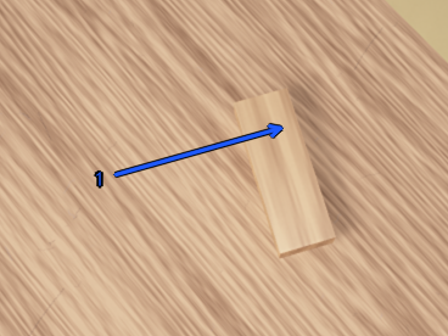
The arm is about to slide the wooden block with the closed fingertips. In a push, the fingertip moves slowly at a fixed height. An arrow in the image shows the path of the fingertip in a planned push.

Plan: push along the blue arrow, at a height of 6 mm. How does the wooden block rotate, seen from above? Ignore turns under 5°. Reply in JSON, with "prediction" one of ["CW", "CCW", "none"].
{"prediction": "CW"}
